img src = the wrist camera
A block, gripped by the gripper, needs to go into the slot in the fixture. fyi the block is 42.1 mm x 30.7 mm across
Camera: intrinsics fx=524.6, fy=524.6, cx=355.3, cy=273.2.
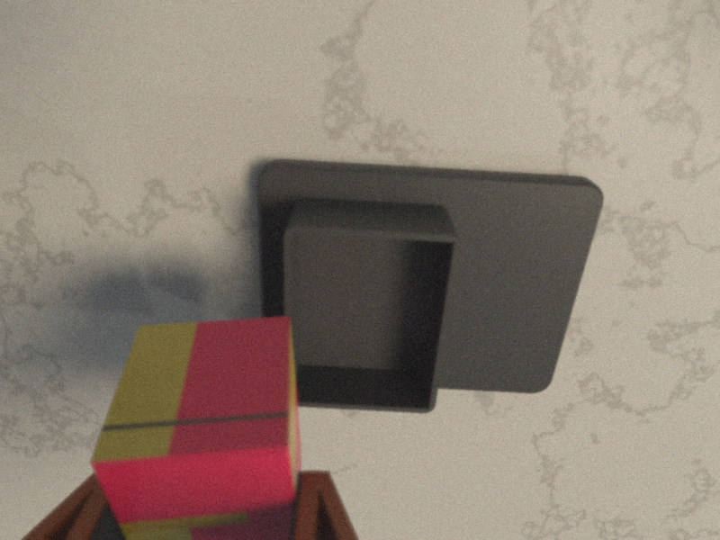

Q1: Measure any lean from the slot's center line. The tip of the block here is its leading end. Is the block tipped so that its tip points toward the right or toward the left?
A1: Its tip points toward the left.
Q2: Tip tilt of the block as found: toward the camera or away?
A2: As found, the tip is tilted 6° toward the camera.
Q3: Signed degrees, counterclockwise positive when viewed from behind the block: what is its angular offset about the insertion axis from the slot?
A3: +3
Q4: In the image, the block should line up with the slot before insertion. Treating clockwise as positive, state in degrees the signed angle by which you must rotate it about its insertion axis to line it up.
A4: +3°
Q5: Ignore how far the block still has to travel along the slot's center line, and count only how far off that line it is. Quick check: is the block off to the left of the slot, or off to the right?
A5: It's off to the left.
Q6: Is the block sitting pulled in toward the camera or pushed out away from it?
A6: Pushed out away from the camera, 18.7 mm.
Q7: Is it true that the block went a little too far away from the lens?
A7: Yes
